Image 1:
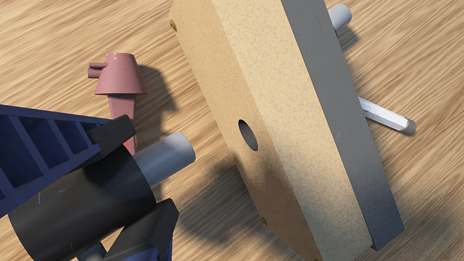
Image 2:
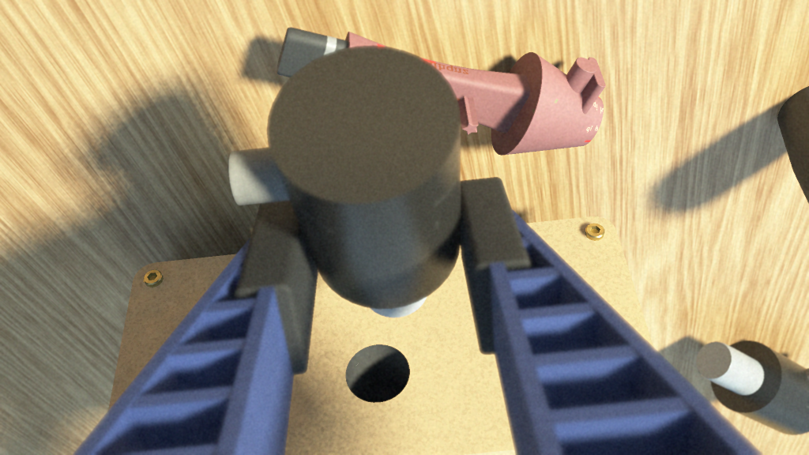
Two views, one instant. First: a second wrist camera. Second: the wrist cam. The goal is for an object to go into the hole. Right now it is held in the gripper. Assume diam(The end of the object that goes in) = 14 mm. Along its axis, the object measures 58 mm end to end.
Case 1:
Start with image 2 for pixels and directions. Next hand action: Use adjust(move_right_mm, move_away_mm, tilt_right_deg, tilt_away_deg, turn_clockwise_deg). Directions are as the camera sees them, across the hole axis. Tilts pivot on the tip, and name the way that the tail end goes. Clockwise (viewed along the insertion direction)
adjust(-7.1, -5.8, 1, 11, 0)
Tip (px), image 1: (186, 146)
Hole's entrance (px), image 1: (247, 135)
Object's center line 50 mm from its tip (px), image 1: (55, 220)
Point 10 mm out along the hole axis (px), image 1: (226, 146)
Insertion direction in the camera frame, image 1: [0.85, -0.45, 0.27]
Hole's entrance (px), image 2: (377, 372)
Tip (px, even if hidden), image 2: (395, 287)
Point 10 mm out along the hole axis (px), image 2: (372, 350)
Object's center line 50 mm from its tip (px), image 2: (368, 150)
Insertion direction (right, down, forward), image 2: [0.08, 0.63, 0.78]
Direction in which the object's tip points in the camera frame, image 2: [0.07, 0.47, 0.88]
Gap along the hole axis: 23.3 mm
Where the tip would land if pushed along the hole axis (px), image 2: (404, 344)
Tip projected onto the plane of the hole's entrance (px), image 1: (235, 120)
